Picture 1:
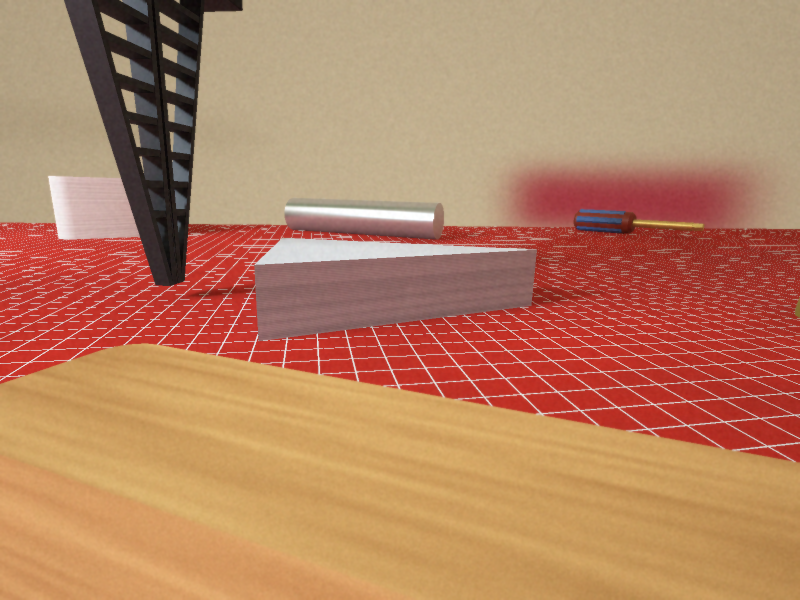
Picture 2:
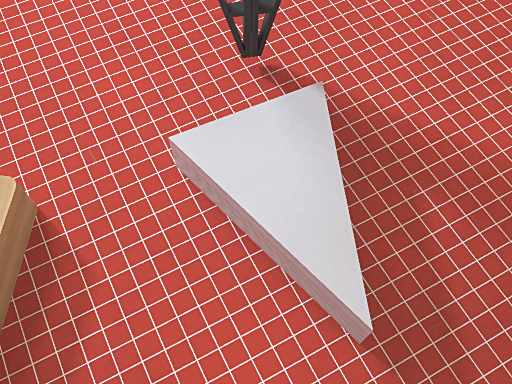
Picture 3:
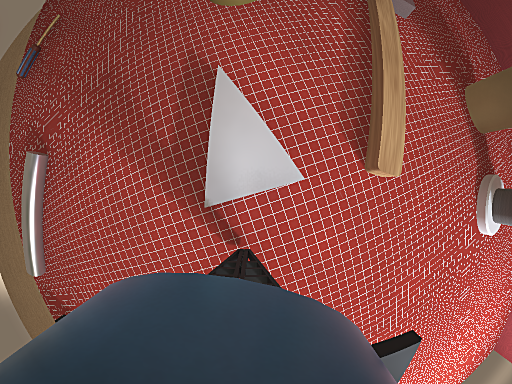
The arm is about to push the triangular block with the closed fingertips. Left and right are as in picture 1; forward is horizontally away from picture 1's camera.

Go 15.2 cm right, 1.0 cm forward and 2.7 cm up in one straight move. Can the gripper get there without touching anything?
No
